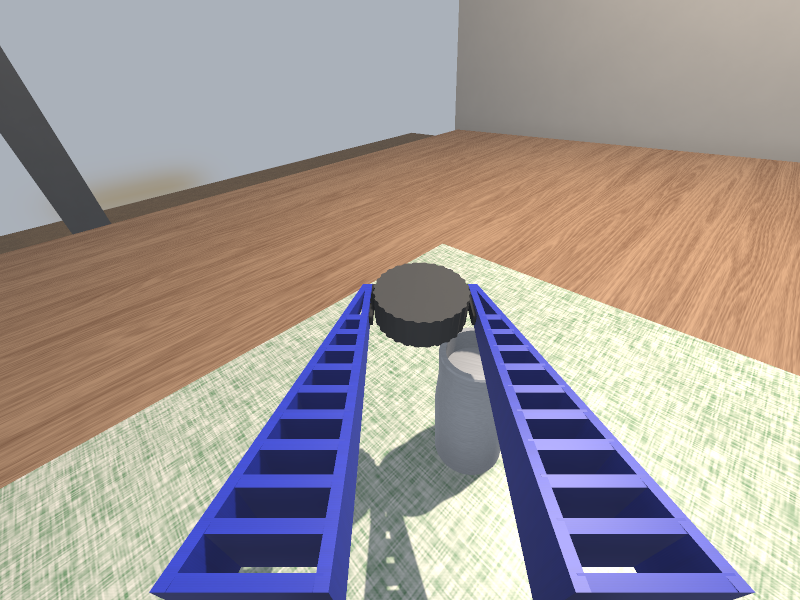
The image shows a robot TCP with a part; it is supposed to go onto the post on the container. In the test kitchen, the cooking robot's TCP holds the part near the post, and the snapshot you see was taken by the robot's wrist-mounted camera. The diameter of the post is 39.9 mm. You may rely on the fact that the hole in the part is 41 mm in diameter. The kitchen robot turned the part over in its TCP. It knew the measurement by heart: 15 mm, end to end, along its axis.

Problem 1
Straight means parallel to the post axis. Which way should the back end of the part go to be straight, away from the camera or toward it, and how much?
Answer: Away from the camera, 3 degrees.

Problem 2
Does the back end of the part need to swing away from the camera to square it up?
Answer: Yes

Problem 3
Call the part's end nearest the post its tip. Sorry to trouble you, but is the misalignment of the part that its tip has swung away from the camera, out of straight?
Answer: Yes

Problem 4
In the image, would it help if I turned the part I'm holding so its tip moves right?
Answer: Yes

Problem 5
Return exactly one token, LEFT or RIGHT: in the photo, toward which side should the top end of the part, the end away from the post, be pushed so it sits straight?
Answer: LEFT

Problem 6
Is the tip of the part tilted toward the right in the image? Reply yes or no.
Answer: no

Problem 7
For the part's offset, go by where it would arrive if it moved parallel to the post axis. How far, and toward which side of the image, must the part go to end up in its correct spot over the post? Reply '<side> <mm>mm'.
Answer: right 29mm
